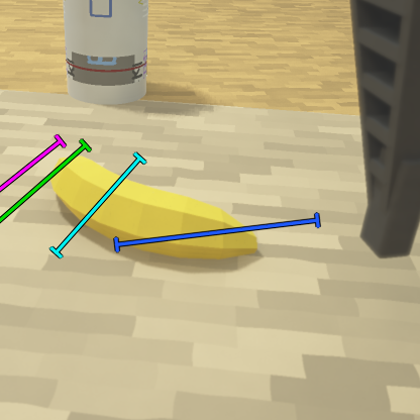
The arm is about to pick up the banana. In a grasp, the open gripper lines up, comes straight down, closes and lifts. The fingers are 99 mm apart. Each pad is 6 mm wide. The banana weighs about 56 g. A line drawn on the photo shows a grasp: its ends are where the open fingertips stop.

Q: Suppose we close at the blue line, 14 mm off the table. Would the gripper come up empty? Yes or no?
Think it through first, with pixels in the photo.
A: Open fingertips: [116, 244] and [317, 220]
Way in: clear.
The fingers overlap it by 10 mm from their tips.
They only catch its edge, so the first finger pushes it aside.
Answer: Yes
